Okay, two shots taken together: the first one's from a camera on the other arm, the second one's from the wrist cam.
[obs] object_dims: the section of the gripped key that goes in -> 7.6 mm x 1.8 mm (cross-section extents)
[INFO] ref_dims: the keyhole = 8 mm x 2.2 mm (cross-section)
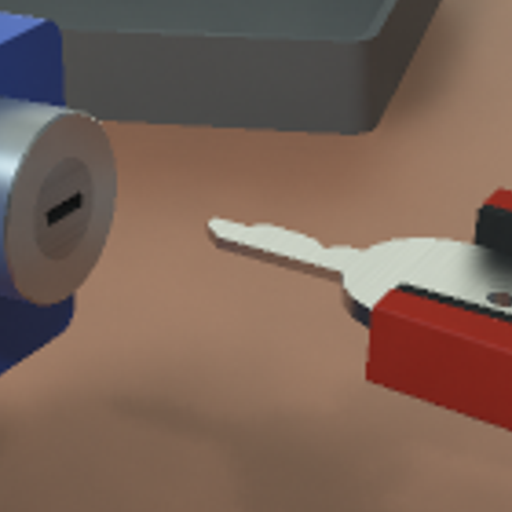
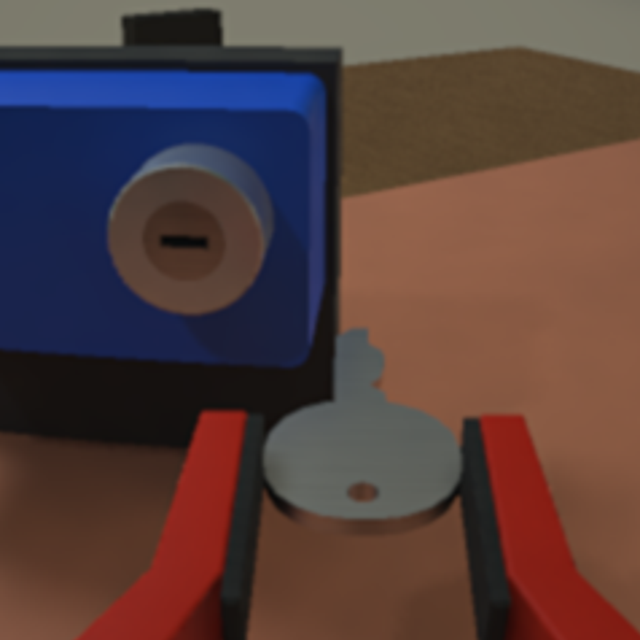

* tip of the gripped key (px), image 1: [210, 226]
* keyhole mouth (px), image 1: [64, 209]
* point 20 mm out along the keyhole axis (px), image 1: [197, 238]
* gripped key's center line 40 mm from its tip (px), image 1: [486, 305]
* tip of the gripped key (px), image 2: [360, 332]
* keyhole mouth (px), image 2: [183, 241]
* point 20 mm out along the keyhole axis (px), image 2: [155, 288]
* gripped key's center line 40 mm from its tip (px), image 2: [362, 491]
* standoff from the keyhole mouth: 4.3 mm
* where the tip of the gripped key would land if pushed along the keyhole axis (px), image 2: [361, 321]
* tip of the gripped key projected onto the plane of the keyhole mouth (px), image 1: [183, 220]
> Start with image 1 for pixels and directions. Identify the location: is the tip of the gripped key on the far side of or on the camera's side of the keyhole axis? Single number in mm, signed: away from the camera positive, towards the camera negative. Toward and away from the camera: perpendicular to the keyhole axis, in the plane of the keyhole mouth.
31.4
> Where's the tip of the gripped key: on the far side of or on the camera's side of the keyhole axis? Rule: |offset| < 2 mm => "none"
far side
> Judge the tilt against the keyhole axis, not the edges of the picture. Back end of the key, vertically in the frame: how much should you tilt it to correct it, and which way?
4°, up
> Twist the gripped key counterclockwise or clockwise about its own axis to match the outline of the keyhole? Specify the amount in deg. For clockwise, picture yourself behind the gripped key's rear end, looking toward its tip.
0°
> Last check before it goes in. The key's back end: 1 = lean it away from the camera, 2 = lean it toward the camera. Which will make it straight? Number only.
2
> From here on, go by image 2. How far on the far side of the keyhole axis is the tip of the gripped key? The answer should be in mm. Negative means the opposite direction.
3.3
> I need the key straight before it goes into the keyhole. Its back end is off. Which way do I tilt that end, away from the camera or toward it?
Toward the camera.
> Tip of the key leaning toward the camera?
Yes
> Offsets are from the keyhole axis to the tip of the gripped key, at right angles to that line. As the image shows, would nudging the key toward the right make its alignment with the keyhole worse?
Yes
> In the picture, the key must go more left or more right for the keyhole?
More left
